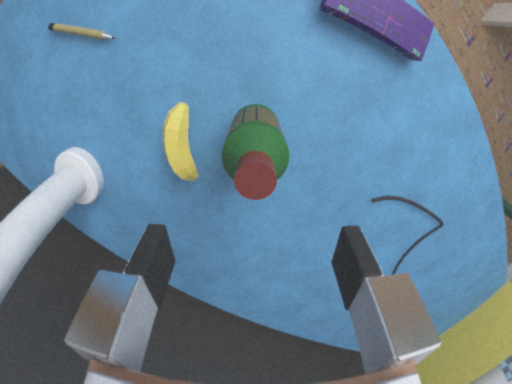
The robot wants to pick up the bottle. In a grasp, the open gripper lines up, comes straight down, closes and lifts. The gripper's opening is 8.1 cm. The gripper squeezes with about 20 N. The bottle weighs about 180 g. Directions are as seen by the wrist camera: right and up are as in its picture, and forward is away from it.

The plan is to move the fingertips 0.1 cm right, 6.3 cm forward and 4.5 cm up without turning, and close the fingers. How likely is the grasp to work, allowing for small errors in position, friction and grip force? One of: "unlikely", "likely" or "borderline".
likely

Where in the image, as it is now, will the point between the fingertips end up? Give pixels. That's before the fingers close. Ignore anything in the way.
(256, 166)

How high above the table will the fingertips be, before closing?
11.2 cm
